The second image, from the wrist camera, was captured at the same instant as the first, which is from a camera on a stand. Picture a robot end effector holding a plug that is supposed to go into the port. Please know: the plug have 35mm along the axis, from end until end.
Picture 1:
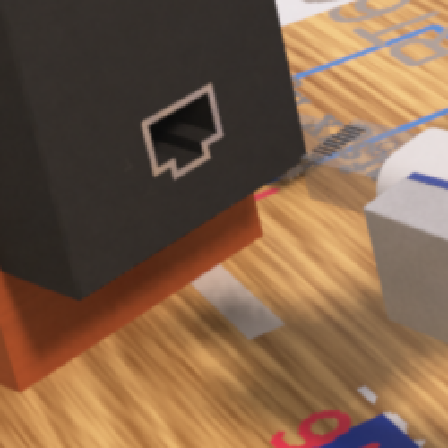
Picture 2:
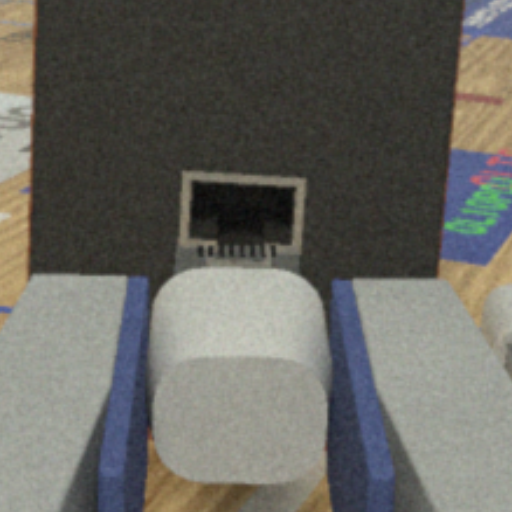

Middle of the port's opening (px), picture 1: (182, 129)
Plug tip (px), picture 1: (331, 157)
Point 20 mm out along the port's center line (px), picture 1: (276, 156)
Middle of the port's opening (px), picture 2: (241, 212)
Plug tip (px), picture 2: (236, 276)
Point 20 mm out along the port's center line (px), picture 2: (239, 266)
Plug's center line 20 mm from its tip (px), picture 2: (238, 350)
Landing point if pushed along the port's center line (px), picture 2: (240, 189)
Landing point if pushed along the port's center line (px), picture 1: (177, 113)
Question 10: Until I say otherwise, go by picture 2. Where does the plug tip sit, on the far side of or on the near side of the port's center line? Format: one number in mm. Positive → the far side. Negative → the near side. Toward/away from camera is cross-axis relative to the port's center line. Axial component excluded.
-2.8
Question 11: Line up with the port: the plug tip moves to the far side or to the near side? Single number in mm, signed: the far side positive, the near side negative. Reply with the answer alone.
2.8
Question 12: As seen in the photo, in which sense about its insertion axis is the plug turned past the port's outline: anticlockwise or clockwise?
anticlockwise
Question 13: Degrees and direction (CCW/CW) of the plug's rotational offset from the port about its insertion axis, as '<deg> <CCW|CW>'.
2 CCW
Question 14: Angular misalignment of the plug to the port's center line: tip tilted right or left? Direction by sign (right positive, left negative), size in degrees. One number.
-1
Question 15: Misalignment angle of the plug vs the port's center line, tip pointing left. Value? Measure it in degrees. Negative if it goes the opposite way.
1
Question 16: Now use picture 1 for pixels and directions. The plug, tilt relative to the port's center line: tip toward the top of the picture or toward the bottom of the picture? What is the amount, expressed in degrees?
1 degree down
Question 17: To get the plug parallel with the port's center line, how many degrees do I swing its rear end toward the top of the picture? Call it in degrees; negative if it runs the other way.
-1
